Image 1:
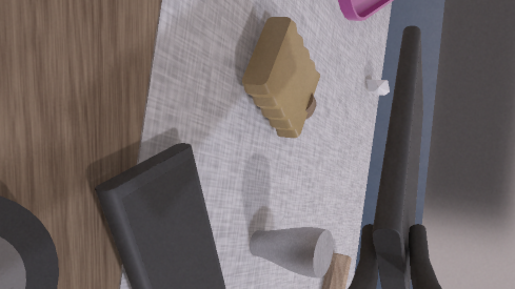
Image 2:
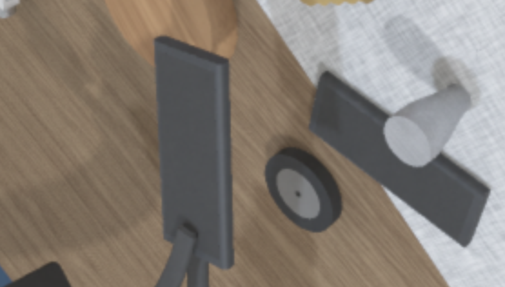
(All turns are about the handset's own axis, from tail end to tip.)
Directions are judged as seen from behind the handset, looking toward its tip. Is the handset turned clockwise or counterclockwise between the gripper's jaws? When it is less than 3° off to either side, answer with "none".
counterclockwise
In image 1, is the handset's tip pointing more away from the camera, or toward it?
away
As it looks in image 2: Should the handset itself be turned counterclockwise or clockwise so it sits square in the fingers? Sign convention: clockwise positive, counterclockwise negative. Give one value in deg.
-5
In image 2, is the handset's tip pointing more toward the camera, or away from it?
toward
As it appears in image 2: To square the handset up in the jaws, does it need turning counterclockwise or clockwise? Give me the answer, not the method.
counterclockwise
